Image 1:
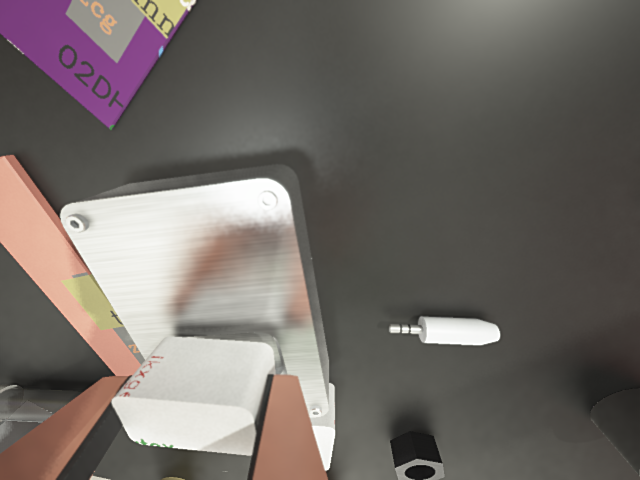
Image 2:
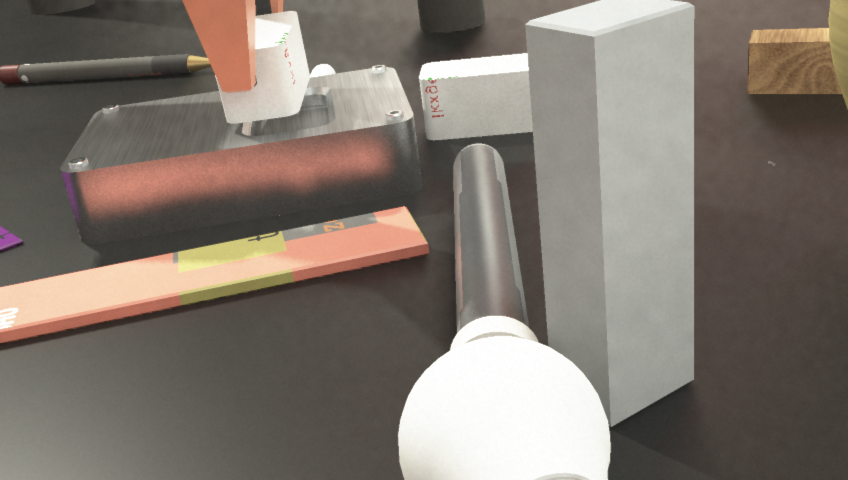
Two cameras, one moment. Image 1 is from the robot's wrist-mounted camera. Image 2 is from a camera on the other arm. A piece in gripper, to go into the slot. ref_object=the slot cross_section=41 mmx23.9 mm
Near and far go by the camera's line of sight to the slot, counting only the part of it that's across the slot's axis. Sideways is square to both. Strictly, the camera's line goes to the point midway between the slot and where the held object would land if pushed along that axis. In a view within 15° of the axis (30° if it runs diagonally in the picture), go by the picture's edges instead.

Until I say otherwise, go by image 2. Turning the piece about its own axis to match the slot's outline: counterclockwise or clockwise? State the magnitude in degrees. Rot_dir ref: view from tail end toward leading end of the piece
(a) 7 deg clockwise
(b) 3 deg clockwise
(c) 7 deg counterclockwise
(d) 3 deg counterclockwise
c

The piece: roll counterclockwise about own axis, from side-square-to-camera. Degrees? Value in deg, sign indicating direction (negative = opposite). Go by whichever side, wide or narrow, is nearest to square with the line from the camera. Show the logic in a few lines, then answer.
Across its leading end, its midline runs from (235, 102) to (305, 92)
Square to the camera, that would run from (235, 104) to (305, 90)
So it's rolled about 12° clockwise
Answer: -12

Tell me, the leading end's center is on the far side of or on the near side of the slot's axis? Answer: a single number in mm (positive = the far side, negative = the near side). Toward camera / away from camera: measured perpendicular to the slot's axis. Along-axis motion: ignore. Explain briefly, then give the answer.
Image 2: leading end at (270, 97), slot at (288, 109)
Image 1: leading end at (220, 362), slot at (224, 362)
Let g be the gap along the axis, d the offset away from image 2's camera, and s the offset to the right in image 2
s ≈ -4.9 mm
In image 2 it looks 4.6 mm out along the axis: 0.96 g + 0.27 d = 4.6
In image 1 it looks -1.4 mm across the axis (right is positive): 0.82 d + 0.58 s = -1.4
Solving: g = 4.3 mm, d = 1.8 mm
Answer: 1.8

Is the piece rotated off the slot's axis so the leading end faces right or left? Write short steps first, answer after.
Leading end at (270, 97)
20 mm back along its center line: (256, 34)
If it were straight, that would be at (258, 33)
The difference has a component of 2.3 px left
At about 3.35 px/mm, that's 2.3 / 3.35 = 0.7 mm
Its tail end leans asin(0.7 / 20) = 2° that way, so its leading end points right
Answer: right

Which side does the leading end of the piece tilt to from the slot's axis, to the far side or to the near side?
far side

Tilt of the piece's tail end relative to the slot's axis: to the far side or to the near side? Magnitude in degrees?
near side, 3 deg

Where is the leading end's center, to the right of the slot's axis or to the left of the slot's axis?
left

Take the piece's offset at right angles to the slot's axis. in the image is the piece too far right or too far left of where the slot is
too far left
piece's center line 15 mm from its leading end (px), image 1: (198, 405)
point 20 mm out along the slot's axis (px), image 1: (200, 419)
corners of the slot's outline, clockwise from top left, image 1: (160, 343), (271, 335), (284, 380), (184, 386)
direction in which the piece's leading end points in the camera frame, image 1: [0.09, -0.41, 0.91]
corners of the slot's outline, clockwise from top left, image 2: (252, 97), (324, 86), (329, 123), (248, 135)
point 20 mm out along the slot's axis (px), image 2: (277, 46)
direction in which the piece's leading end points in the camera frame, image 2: [0.14, 0.88, 0.46]
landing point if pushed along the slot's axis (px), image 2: (272, 110)
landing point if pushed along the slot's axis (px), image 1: (224, 352)
